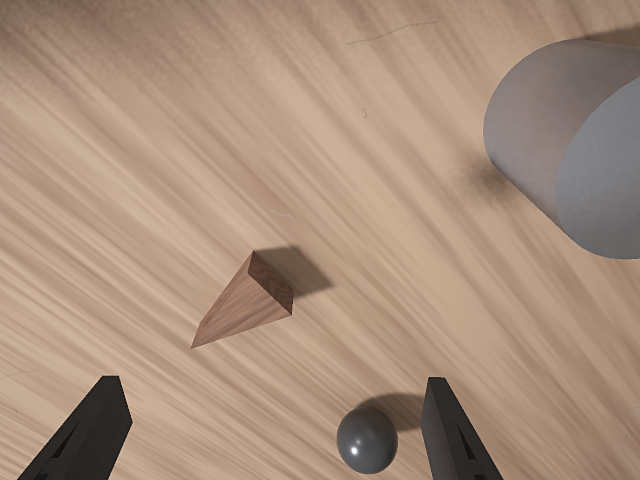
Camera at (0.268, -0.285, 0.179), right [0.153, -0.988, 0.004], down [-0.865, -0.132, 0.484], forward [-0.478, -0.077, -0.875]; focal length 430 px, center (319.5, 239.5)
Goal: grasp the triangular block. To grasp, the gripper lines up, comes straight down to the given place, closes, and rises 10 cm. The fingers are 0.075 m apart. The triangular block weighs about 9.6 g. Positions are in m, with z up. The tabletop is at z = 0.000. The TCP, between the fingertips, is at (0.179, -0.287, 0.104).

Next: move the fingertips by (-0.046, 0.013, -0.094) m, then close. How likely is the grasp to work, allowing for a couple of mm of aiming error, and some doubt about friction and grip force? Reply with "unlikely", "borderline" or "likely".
likely

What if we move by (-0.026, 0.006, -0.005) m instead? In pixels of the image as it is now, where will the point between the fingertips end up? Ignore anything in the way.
(246, 446)

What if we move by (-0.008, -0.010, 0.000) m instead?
(309, 425)

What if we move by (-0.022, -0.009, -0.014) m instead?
(300, 415)
